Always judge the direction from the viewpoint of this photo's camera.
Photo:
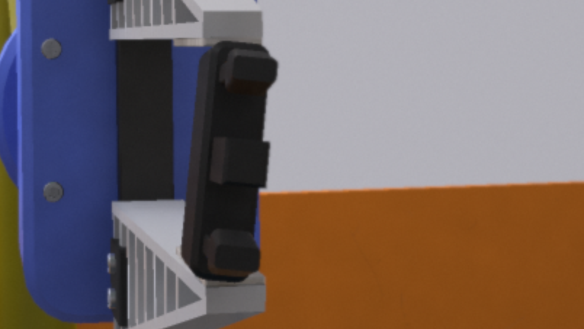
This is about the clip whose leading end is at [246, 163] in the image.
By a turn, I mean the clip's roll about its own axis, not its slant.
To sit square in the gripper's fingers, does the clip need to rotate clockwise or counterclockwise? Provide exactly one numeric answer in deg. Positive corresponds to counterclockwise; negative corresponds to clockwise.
+6.6
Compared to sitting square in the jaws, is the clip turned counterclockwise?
no
